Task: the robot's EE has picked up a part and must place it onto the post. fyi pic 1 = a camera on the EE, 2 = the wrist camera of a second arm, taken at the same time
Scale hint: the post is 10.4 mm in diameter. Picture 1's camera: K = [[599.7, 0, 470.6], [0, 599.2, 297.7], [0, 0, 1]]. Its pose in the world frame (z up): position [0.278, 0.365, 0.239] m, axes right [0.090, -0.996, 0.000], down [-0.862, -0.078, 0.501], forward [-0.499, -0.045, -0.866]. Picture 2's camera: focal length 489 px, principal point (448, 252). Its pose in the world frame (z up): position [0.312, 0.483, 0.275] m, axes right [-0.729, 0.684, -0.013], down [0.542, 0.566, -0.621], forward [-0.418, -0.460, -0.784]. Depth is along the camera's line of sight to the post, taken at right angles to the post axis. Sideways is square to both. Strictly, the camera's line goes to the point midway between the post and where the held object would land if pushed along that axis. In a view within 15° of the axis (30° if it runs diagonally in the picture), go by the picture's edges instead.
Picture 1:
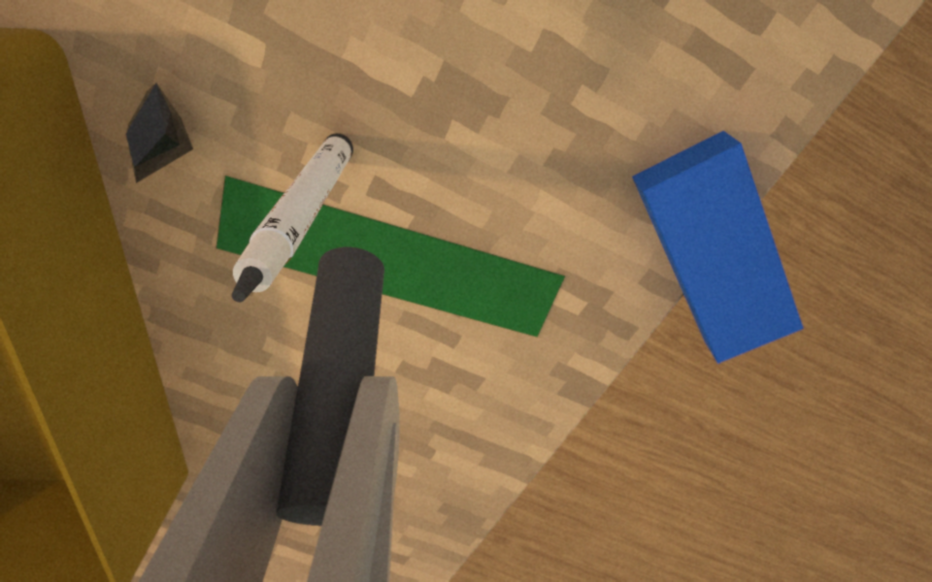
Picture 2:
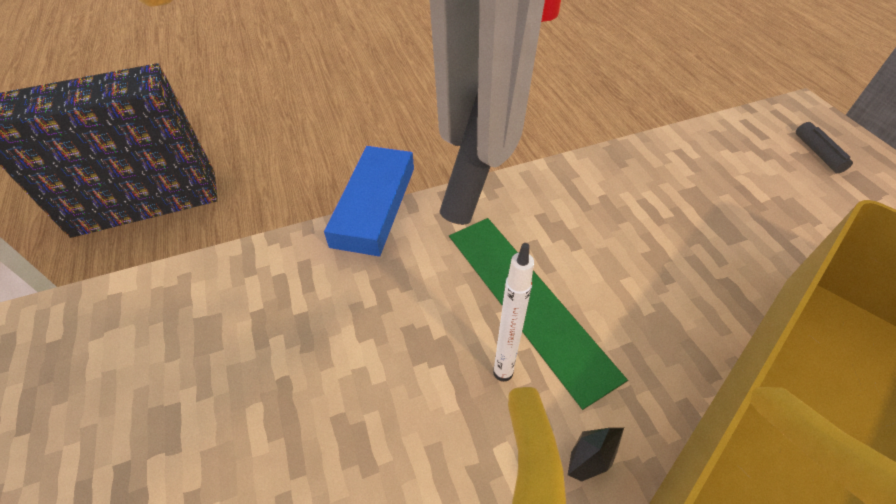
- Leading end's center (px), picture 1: (352, 265)
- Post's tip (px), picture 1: (238, 296)
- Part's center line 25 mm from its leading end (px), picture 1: (337, 373)
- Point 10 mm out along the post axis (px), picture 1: (222, 319)
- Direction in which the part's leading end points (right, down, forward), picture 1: [0.00, -0.83, 0.55]
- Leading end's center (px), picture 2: (455, 216)
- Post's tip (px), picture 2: (525, 245)
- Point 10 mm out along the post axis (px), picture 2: (528, 229)
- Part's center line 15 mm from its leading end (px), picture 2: (466, 183)
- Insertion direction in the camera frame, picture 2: [0.01, 0.62, 0.78]
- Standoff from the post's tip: 6.4 mm
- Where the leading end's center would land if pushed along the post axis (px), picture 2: (455, 226)
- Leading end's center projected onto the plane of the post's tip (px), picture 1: (357, 252)
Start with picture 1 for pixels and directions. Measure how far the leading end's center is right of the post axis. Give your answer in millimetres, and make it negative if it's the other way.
18.1
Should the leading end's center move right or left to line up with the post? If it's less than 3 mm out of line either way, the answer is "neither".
Left
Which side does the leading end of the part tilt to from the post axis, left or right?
Left
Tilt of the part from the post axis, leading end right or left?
Left
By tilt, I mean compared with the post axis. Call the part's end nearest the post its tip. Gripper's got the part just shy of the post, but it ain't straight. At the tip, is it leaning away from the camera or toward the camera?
Toward
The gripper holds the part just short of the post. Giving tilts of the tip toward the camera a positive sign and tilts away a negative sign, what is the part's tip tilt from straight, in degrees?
+23°
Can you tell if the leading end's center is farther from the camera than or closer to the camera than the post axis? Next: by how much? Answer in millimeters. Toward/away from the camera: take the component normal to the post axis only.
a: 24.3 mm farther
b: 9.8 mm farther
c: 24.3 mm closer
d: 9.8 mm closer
c
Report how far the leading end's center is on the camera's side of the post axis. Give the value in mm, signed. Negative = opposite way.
24.3
